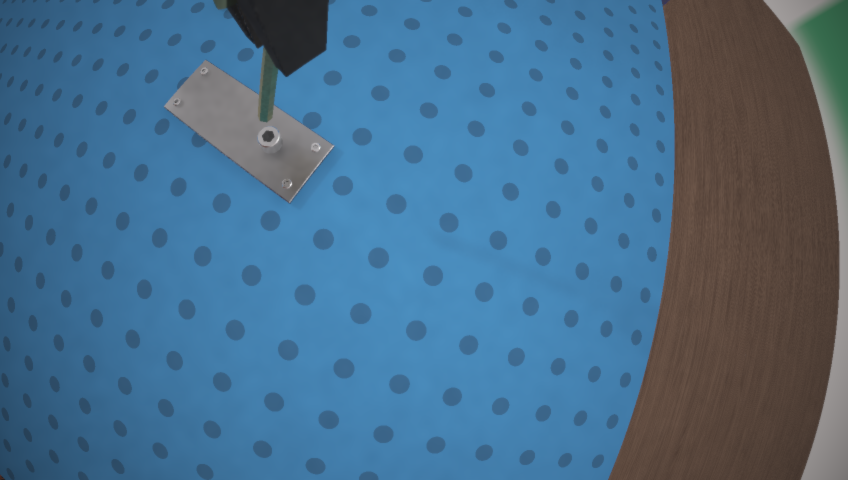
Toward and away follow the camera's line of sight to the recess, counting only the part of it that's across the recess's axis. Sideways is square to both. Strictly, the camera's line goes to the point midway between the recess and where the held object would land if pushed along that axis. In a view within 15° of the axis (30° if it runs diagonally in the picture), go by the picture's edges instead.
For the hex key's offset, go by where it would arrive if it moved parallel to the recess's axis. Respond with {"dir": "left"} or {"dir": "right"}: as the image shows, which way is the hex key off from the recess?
{"dir": "right"}
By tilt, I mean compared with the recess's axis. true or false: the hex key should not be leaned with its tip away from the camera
false
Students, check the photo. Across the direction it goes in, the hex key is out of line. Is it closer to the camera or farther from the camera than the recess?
Closer
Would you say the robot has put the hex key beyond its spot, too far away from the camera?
No
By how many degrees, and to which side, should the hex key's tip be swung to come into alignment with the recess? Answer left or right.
18 degrees, right
